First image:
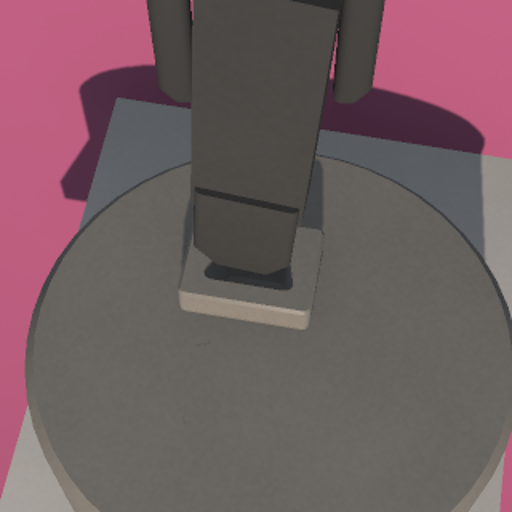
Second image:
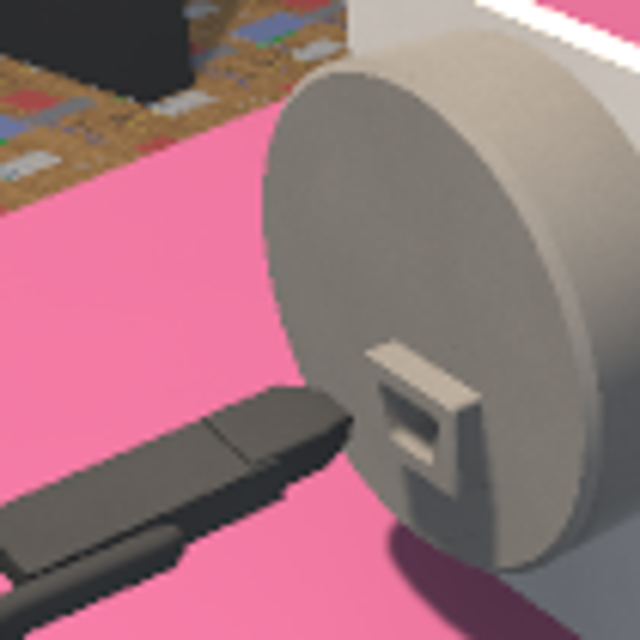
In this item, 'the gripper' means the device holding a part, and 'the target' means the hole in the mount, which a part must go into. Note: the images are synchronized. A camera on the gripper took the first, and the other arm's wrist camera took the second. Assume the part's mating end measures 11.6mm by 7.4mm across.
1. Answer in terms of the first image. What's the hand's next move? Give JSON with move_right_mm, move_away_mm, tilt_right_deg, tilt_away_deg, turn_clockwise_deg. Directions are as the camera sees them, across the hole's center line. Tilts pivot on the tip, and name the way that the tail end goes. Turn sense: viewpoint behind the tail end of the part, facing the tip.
{"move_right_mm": 0.9, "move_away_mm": 5.7, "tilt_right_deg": -3, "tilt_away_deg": -3, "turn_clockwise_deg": -2}
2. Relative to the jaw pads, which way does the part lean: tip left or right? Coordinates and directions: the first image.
Left
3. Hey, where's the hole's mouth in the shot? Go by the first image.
(252, 260)
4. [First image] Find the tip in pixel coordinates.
(244, 255)
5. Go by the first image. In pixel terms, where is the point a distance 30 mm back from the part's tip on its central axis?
(263, 60)
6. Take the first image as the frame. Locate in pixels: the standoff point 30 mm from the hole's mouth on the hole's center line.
(254, 100)
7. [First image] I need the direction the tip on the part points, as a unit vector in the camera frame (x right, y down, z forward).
[-0.09, 0.41, 0.91]
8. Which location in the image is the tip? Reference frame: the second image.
(337, 415)
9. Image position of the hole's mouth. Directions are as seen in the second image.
(409, 425)
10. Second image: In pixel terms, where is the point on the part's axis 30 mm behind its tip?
(92, 526)
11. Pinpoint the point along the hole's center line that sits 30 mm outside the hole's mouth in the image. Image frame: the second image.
(186, 524)
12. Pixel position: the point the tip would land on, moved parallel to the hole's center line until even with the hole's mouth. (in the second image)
(407, 386)
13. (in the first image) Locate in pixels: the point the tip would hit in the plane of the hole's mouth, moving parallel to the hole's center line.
(244, 297)
